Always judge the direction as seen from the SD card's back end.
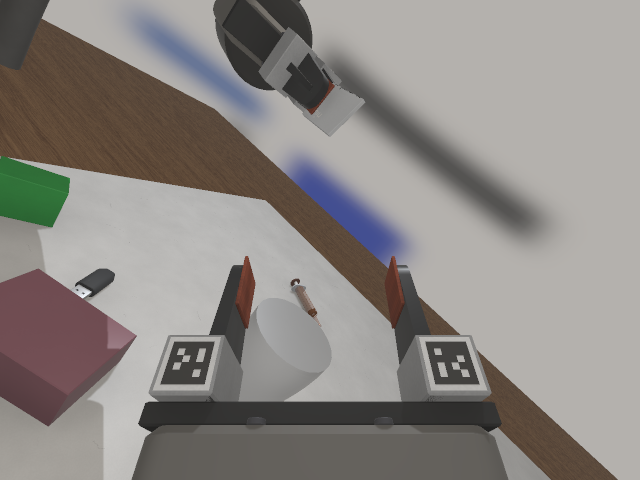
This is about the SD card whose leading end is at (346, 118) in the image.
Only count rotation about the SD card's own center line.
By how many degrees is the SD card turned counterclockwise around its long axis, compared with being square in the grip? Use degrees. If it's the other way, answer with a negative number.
12
